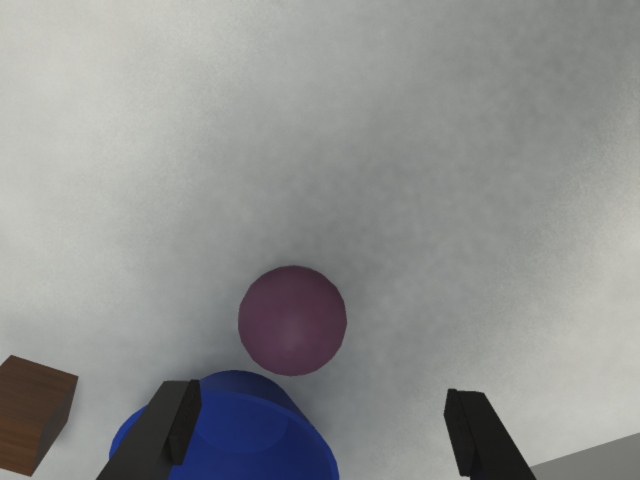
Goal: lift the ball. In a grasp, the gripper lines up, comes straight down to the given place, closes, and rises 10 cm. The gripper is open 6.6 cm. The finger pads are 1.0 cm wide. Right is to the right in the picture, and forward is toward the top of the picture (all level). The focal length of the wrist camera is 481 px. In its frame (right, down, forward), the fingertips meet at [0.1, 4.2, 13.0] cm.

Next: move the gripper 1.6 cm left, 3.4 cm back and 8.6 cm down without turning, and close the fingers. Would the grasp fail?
No

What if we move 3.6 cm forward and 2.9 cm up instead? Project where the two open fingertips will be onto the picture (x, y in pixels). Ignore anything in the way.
[140, 352] and [500, 365]

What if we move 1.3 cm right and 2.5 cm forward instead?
[243, 317] and [510, 326]

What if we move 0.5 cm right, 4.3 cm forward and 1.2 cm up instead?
[189, 277] and [504, 288]

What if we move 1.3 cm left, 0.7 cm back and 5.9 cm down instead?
[206, 297] and [376, 302]

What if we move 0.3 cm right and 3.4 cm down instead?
[236, 320] and [433, 326]

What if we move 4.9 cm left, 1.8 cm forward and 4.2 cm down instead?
[81, 258] and [277, 264]
